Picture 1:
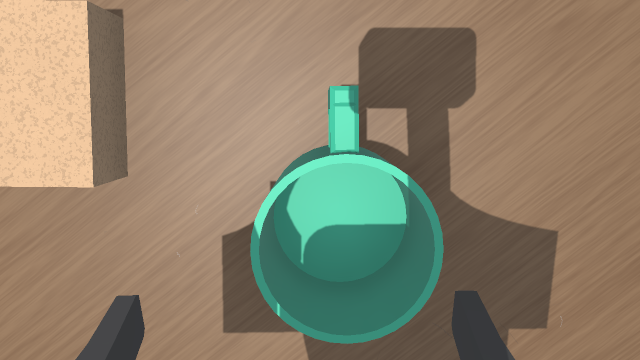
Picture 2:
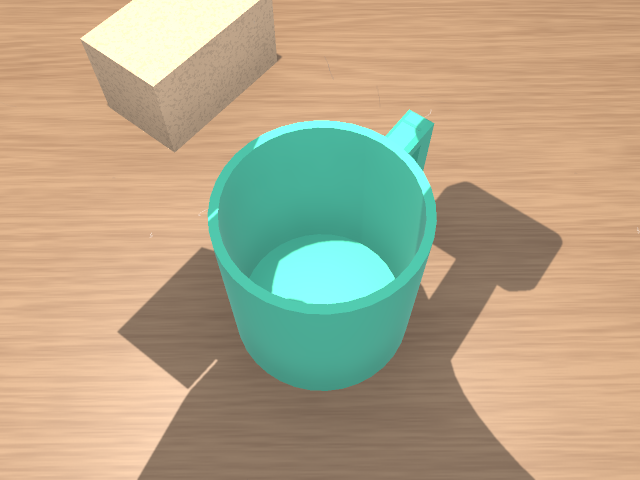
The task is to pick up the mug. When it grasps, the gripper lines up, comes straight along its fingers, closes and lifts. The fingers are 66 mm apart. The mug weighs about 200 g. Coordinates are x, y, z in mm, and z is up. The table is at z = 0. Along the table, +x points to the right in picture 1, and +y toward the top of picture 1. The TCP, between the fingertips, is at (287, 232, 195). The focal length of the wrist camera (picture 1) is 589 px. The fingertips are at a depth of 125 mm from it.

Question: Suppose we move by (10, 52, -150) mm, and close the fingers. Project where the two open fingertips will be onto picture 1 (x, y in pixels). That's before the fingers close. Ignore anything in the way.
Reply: (258, 92) and (403, 90)

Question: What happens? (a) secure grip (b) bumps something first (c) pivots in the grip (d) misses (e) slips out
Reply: a
